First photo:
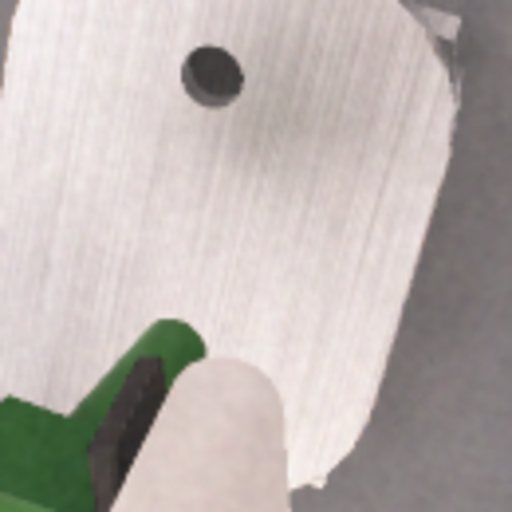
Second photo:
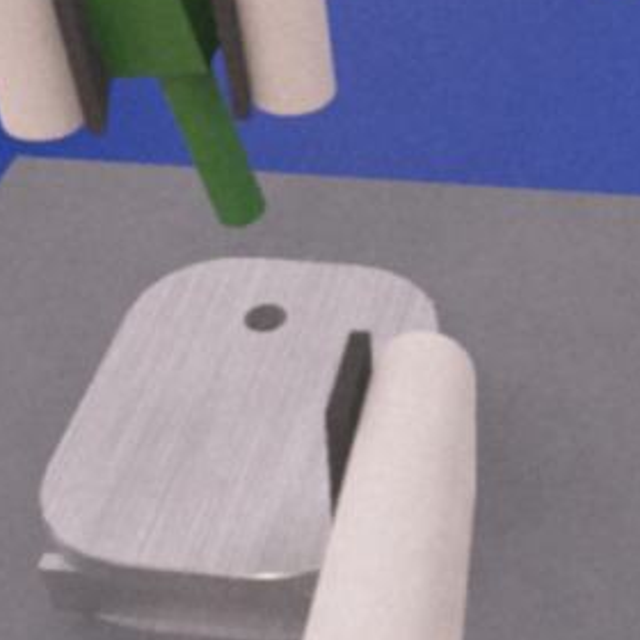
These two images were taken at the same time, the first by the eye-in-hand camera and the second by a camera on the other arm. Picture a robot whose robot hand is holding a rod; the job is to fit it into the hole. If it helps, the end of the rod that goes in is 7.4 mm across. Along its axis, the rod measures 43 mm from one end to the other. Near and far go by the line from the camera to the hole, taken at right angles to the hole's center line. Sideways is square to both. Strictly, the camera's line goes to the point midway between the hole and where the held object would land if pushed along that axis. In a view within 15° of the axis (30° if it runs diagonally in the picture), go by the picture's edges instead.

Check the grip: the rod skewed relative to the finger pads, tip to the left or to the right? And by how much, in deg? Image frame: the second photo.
9.4° right
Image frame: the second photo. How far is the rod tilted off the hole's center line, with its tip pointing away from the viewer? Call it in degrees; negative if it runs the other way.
1.2
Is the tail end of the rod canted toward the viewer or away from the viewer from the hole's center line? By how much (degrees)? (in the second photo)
1.2° toward
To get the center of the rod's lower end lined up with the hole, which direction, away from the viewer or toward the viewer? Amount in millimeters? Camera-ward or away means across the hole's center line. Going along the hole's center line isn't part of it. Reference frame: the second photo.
20.3 mm away
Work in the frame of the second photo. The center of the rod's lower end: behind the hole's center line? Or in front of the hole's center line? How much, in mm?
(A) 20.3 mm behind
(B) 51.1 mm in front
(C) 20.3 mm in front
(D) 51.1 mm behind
C
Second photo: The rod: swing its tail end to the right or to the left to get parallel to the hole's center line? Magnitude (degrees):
9.5° right
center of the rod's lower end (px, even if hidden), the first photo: (179, 344)
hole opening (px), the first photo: (212, 77)
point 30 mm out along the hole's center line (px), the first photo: (159, 147)
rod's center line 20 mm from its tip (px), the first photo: (105, 431)
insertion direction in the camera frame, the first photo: [0.03, -0.48, 0.88]
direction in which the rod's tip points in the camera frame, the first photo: [0.19, -0.50, 0.85]
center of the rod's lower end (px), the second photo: (244, 217)
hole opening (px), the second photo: (265, 317)
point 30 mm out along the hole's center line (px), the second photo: (238, 173)
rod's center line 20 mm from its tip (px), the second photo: (198, 103)
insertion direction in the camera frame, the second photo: [0.02, 0.71, 0.70]
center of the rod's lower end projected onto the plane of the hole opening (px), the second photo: (277, 394)
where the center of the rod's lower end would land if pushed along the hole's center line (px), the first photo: (235, 234)
